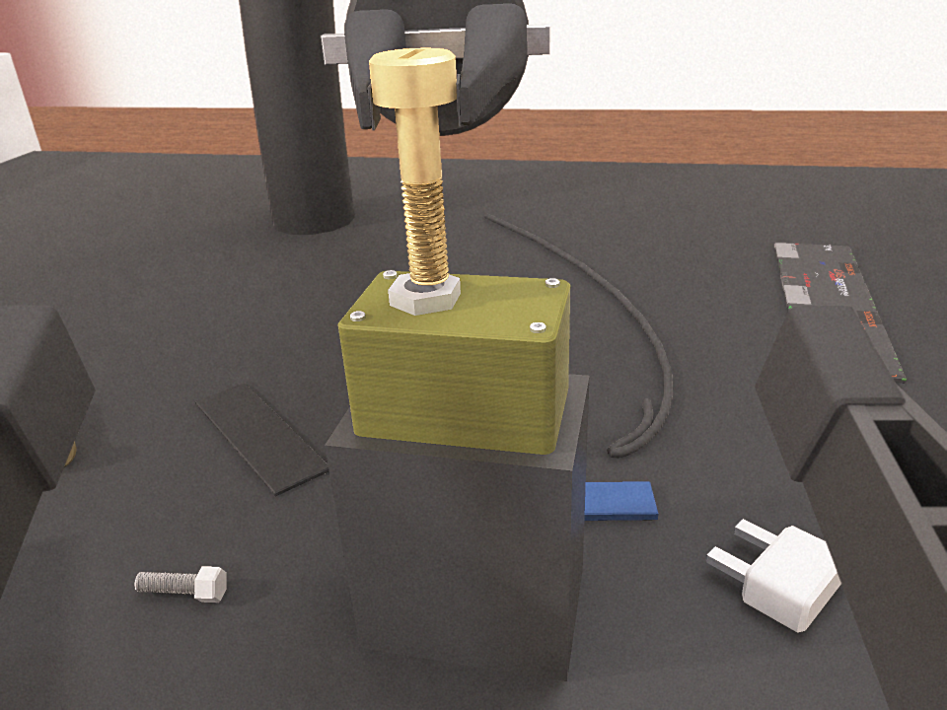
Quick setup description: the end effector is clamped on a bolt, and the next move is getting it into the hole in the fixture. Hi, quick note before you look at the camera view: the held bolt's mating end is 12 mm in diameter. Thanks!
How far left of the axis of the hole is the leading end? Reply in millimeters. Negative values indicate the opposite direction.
-1.8

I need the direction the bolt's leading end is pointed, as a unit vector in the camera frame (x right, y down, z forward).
[0.04, 0.87, 0.49]

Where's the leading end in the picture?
[429, 278]

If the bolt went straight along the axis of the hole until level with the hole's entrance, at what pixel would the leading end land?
[430, 284]

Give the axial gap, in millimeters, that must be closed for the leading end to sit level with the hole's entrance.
2.0 mm

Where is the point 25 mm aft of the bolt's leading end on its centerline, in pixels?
[423, 198]

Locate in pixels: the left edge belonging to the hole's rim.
[404, 285]

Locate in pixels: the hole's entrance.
[424, 284]
